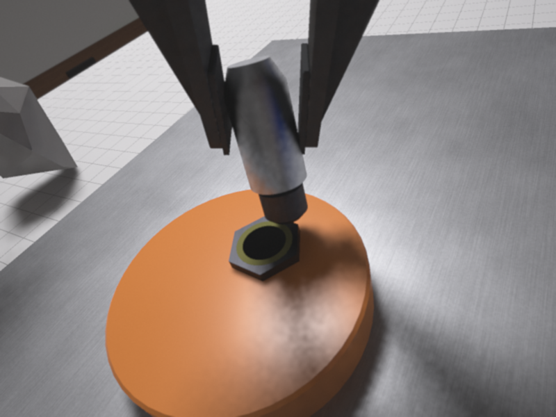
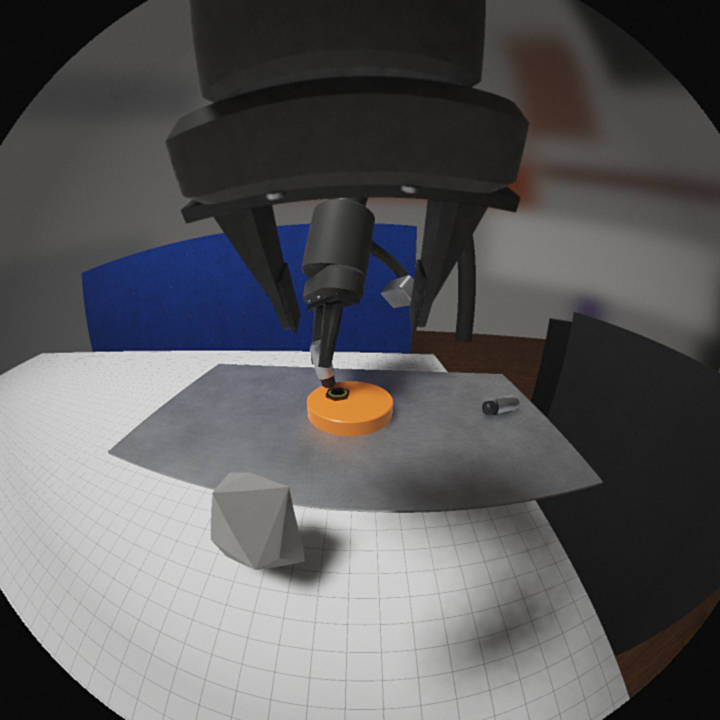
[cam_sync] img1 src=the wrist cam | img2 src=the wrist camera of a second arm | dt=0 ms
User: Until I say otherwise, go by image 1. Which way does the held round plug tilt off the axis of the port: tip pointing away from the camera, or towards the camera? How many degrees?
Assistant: 13° towards
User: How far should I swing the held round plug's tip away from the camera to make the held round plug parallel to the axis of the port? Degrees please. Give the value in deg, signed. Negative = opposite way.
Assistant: 13
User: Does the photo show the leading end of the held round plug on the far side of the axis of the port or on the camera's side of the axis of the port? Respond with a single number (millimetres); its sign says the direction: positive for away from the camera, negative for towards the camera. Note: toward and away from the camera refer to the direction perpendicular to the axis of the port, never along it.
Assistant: 3.0
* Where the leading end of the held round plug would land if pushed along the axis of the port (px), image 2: [329, 389]
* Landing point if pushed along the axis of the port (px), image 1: [290, 226]
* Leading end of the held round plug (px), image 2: [329, 385]
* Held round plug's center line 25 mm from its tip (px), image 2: [323, 365]
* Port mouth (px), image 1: [264, 242]
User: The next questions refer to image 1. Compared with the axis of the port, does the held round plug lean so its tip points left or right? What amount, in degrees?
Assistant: 4° left
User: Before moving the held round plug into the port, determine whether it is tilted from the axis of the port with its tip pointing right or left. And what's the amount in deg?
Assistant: 4° left
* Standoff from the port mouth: 5.1 mm
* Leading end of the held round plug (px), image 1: [287, 216]
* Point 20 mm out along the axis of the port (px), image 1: [247, 200]
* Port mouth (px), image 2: [337, 392]
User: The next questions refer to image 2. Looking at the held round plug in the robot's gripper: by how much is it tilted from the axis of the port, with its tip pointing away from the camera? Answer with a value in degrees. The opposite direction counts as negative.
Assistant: 5
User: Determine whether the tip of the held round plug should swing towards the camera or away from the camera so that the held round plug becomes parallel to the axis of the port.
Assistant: Towards
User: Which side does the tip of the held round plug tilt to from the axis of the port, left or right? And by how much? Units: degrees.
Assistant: 13° right
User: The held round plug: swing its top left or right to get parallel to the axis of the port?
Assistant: Right
